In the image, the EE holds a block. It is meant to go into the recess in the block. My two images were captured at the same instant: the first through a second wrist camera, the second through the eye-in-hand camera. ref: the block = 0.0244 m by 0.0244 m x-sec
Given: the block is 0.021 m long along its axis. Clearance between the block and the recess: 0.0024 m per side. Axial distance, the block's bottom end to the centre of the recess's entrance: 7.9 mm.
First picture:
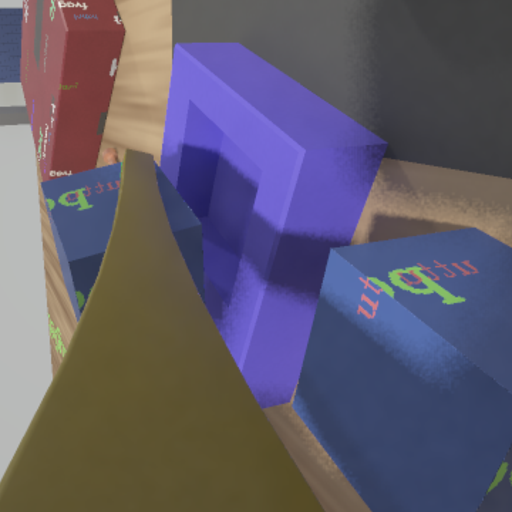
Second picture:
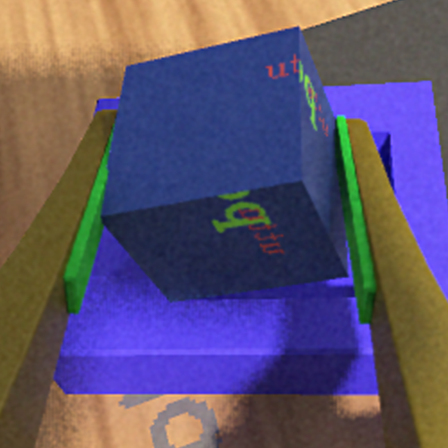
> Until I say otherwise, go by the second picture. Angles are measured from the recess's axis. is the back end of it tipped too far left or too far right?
left
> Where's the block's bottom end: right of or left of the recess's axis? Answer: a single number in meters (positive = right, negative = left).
-0.006
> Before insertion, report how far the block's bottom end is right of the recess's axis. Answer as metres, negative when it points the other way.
-0.006
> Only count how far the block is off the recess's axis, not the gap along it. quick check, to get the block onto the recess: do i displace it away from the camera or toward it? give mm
away from the camera, 4 mm
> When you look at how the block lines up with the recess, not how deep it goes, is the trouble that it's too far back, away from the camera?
No
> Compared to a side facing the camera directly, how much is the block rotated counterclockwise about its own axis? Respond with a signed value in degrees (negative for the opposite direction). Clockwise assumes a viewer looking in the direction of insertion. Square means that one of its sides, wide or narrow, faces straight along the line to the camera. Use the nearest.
-25.9
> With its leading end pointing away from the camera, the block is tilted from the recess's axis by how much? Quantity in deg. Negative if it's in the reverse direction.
-2.4
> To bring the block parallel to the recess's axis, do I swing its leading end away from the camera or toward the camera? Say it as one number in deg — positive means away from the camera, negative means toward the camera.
2.4
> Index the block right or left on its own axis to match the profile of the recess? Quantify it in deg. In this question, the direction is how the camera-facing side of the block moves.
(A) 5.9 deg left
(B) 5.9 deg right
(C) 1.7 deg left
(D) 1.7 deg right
C
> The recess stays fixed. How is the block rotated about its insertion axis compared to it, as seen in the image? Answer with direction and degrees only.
counterclockwise 1.7 degrees
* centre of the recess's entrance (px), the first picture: [208, 200]
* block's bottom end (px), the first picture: [177, 241]
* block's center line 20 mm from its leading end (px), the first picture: [72, 271]
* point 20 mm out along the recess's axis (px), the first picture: [108, 211]
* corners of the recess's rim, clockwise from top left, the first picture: [189, 98], [262, 170], [228, 308], [171, 220]
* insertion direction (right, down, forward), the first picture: [0.95, -0.11, 0.30]
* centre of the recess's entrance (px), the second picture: [298, 210]
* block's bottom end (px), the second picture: [259, 211]
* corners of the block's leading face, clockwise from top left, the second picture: [185, 158], [339, 128], [349, 277], [170, 302]
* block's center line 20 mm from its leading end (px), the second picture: [207, 122]
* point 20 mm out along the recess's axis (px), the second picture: [284, 125]
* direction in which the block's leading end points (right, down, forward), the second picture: [0.32, 0.64, 0.70]
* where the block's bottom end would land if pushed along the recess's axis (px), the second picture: [265, 241]
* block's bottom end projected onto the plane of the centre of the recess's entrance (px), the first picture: [216, 236]
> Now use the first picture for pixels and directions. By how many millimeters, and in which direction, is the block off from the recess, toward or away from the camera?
1 mm toward the camera
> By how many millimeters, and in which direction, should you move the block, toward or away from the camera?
1 mm away from the camera
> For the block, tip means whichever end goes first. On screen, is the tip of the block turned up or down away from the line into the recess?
up
